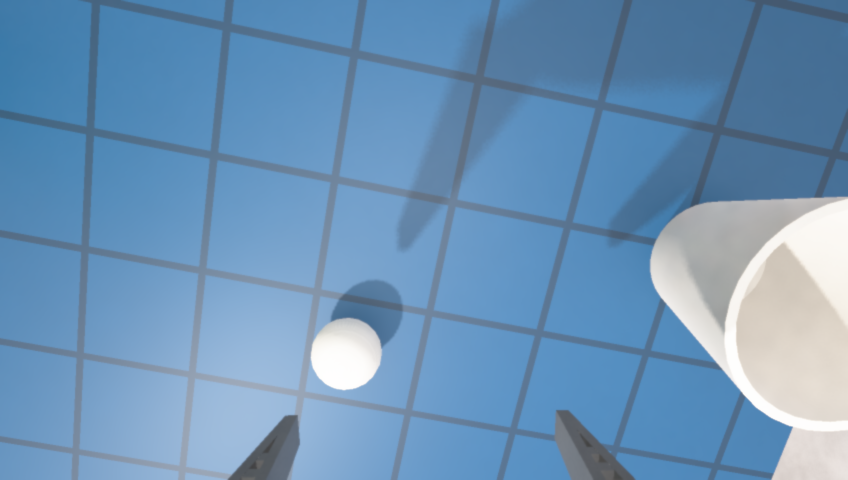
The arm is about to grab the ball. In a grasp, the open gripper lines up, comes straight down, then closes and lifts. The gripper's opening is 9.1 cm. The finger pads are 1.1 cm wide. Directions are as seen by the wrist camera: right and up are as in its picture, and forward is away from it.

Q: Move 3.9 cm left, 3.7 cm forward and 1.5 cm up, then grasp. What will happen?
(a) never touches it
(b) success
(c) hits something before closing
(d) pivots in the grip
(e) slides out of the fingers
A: a
